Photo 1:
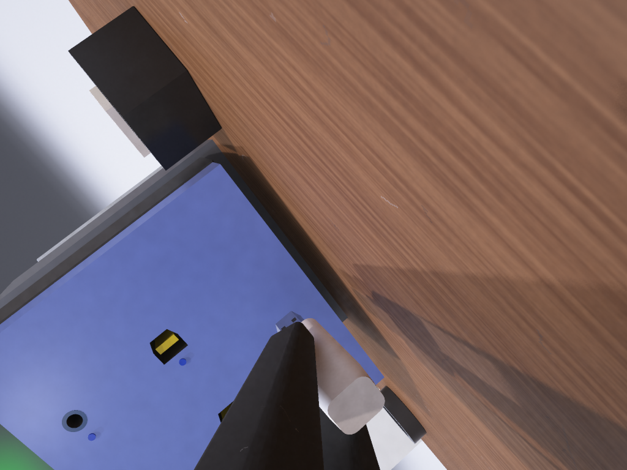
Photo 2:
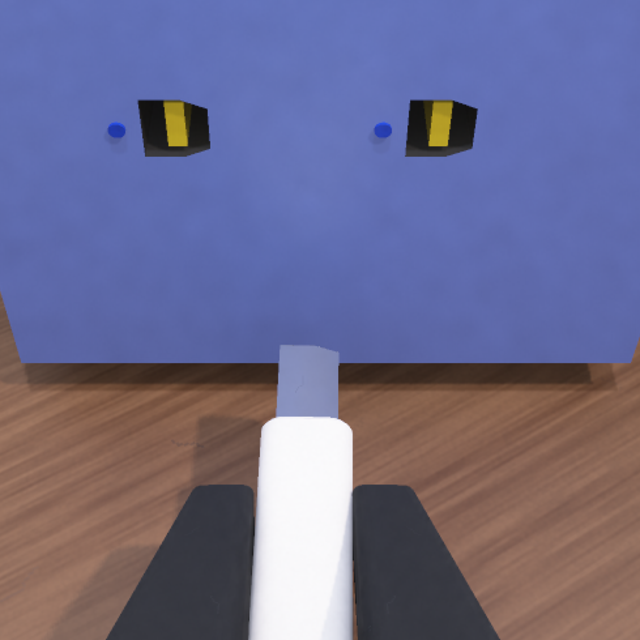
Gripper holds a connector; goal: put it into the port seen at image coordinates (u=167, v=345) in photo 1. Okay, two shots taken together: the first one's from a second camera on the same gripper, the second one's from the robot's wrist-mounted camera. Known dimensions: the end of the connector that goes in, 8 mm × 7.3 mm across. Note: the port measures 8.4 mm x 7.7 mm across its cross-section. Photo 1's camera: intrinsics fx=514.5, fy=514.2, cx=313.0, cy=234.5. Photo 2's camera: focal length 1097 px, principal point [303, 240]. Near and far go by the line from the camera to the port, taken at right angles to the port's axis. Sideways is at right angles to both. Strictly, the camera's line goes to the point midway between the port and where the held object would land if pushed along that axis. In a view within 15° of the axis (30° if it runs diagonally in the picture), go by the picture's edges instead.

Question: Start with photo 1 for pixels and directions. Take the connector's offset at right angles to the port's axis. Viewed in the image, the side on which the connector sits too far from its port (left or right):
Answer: Right
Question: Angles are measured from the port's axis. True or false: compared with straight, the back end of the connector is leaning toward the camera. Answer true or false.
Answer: false
